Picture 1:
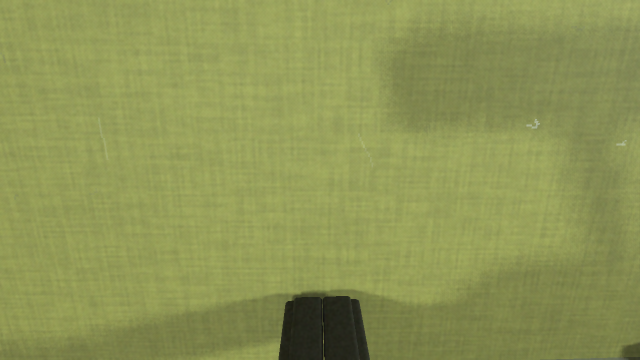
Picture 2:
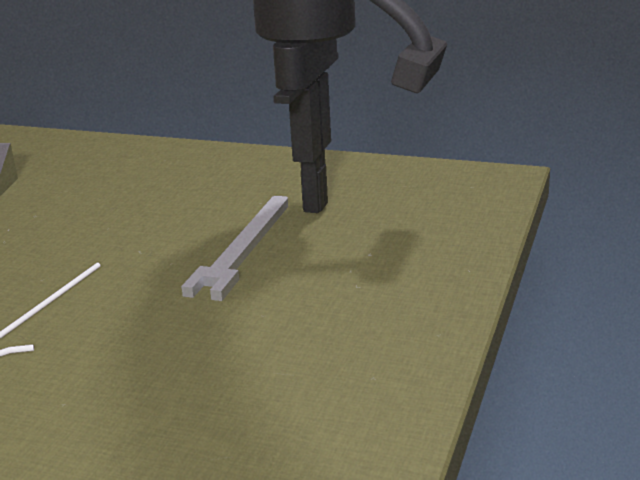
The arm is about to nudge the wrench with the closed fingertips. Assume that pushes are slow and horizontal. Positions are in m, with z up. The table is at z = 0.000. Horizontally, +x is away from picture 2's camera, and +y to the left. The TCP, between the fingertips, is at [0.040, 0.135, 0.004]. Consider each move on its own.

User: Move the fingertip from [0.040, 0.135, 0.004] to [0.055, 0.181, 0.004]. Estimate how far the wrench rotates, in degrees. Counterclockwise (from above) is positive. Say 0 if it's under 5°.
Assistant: 16

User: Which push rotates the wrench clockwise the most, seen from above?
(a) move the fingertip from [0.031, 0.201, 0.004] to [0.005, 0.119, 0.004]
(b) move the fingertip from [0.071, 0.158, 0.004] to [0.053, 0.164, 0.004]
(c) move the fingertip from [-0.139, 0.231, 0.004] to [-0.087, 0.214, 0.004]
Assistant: (a)

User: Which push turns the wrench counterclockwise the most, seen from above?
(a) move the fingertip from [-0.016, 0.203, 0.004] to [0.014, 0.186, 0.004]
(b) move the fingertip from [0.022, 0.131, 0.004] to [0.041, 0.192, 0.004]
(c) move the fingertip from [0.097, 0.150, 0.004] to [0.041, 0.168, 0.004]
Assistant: (b)

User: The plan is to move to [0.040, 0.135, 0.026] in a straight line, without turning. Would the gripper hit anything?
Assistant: No.

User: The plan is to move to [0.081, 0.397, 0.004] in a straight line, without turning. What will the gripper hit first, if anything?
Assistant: The wrench

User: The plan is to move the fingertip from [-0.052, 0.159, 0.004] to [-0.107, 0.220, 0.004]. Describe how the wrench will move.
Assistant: It slides, and turns clockwise by about 15° (seen from above).

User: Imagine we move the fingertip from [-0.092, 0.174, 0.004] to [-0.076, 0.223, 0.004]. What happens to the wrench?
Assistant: It slides, and turns clockwise by about 25° (seen from above).

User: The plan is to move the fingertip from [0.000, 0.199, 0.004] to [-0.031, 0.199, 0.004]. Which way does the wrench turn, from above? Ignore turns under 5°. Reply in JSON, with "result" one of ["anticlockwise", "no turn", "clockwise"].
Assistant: {"result": "no turn"}

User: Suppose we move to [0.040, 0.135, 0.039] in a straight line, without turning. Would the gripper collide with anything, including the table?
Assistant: No

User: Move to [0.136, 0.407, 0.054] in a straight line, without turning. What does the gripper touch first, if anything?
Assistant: The wrench

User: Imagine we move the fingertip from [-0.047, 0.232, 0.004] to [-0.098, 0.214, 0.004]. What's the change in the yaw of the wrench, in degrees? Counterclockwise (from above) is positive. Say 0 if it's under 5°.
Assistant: 11

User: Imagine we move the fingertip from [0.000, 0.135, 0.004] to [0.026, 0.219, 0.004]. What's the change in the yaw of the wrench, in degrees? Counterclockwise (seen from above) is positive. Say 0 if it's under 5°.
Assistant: 37
